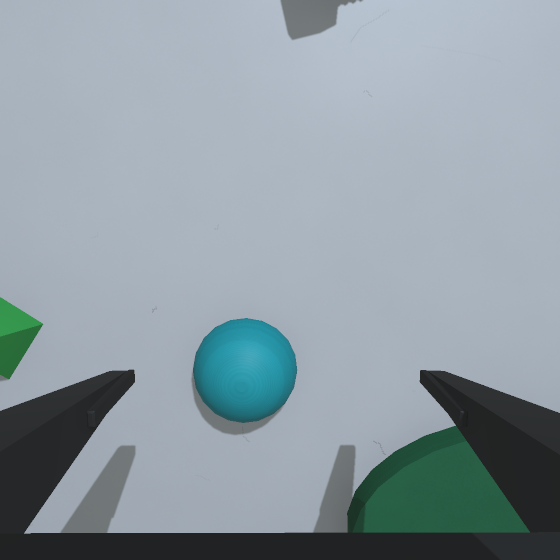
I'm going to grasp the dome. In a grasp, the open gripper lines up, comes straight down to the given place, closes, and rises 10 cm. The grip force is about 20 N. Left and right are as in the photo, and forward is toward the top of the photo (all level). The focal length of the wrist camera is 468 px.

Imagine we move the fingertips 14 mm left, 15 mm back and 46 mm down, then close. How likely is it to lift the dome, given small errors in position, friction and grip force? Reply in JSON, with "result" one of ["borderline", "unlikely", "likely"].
{"result": "unlikely"}

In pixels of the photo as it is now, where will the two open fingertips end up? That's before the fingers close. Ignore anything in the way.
(134, 374) and (348, 374)

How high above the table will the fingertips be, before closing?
14 mm
